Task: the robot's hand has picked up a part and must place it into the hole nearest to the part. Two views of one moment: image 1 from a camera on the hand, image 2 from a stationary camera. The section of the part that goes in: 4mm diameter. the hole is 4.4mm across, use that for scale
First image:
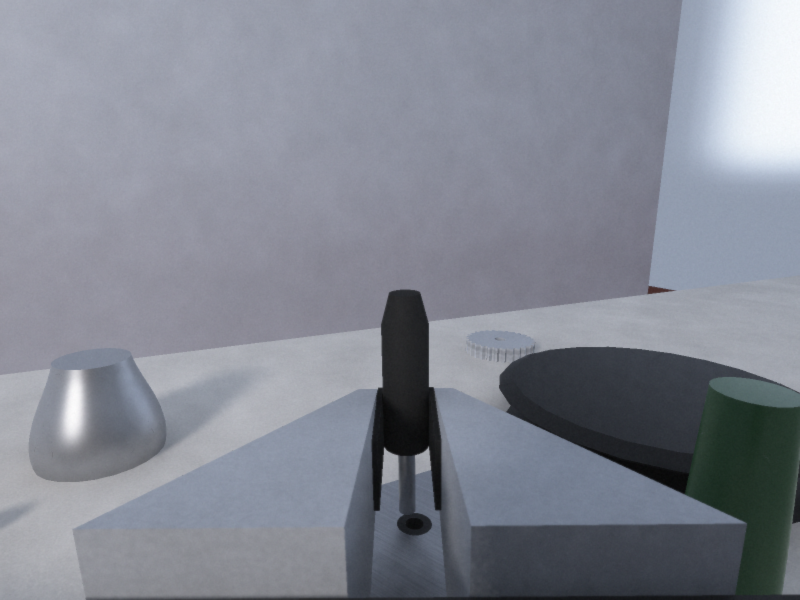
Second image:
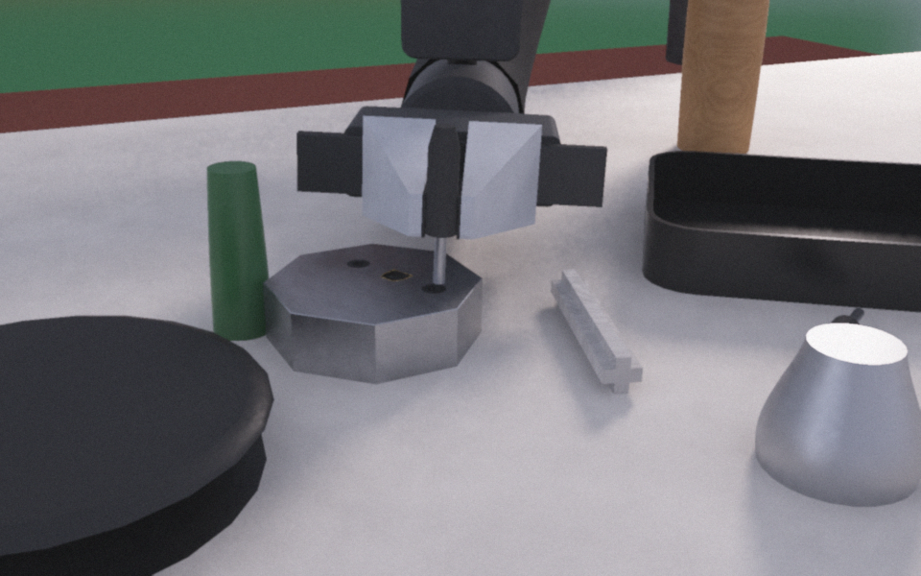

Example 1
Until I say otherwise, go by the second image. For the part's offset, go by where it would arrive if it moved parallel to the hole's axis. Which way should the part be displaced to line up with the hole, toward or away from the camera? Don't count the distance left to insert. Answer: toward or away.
away
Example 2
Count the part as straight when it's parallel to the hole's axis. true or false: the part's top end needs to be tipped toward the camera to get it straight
true
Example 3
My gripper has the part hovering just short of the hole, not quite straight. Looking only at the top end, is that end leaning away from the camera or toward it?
Away from the camera.
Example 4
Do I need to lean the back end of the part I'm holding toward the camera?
Yes.
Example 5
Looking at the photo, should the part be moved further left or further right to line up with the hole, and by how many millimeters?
Further left, 1.6 mm
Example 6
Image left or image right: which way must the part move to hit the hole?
Image left
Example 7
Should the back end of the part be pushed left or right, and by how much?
Left, 1.8°
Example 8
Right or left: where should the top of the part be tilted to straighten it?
left
